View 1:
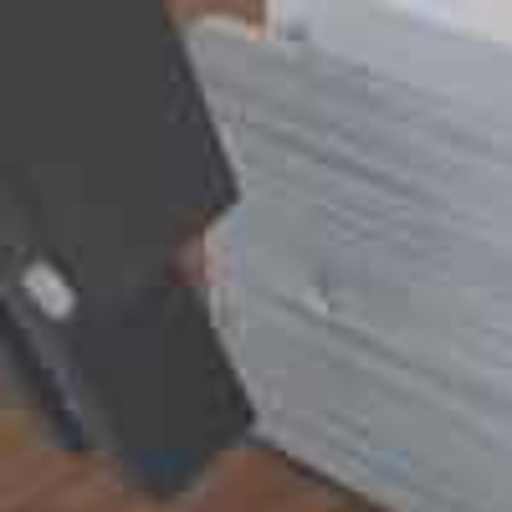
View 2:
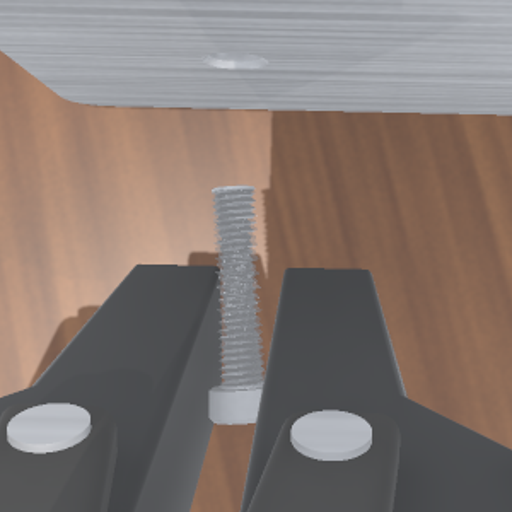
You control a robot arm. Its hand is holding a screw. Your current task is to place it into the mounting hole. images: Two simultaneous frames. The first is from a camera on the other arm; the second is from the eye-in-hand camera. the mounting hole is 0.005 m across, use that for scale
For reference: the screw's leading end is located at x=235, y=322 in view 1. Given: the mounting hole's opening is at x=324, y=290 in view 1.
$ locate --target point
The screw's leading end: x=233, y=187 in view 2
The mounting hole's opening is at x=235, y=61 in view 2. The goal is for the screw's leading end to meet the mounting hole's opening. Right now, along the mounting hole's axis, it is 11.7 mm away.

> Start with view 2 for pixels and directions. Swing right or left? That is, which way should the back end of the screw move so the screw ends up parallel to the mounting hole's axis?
left
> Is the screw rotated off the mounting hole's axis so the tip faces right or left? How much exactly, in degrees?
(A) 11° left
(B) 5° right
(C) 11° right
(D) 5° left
D
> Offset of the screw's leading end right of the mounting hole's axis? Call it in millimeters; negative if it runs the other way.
0.3
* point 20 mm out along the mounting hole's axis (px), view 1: x=167, y=351
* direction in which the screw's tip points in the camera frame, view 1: [0.71, -0.47, 0.53]
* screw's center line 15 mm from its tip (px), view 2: x=242, y=359
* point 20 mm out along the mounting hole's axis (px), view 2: x=226, y=281
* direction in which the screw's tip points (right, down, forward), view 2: [-0.07, -0.99, 0.15]
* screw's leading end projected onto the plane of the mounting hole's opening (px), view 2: x=238, y=60
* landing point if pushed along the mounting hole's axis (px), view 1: x=326, y=287
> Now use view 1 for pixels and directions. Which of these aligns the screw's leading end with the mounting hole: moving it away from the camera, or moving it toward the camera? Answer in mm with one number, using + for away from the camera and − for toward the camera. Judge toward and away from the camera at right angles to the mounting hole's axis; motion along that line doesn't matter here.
0.5
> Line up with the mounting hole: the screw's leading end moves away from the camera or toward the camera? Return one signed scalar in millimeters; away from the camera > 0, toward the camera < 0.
0.5
